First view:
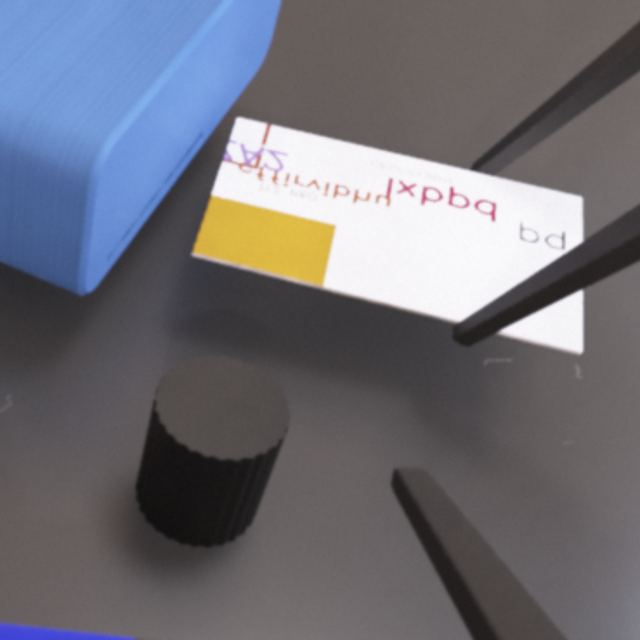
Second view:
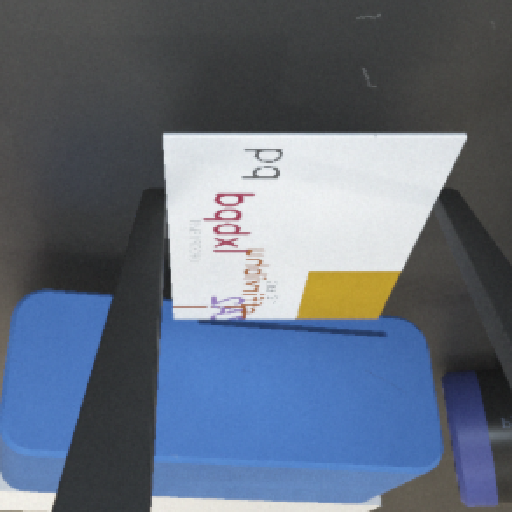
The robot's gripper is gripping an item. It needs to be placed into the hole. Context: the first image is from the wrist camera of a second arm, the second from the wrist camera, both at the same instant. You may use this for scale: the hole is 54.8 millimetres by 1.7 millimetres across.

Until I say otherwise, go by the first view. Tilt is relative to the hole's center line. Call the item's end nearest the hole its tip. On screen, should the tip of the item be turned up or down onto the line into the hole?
up
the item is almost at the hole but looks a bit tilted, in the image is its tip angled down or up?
its tip is angled down.
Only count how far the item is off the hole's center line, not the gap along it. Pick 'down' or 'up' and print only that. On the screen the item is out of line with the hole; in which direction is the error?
up
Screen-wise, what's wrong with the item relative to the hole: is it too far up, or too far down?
It's too far up on the screen.
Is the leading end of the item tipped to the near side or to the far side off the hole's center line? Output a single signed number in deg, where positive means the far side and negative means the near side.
-9
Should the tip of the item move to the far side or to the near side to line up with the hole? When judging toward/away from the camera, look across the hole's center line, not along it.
near side
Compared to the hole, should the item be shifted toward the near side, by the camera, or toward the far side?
Toward the near side, 5 mm.
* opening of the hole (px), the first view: [157, 192]
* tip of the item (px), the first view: [215, 182]
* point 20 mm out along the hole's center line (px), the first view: [233, 221]
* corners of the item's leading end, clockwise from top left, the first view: [236, 120], [235, 123], [192, 251], [193, 248]
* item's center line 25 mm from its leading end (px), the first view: [317, 207]
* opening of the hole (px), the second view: [294, 327]
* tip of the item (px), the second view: [275, 317]
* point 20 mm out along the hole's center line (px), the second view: [317, 300]
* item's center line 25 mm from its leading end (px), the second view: [284, 278]
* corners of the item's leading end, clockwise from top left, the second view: [179, 315], [372, 315], [372, 319], [179, 319]
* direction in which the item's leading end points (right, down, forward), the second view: [0.00, 0.56, 0.83]
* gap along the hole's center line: 11 mm
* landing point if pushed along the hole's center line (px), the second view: [264, 332]
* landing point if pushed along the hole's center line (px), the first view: [173, 166]
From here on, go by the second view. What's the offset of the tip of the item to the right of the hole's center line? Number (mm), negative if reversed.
-9
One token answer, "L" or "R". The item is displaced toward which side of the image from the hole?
L
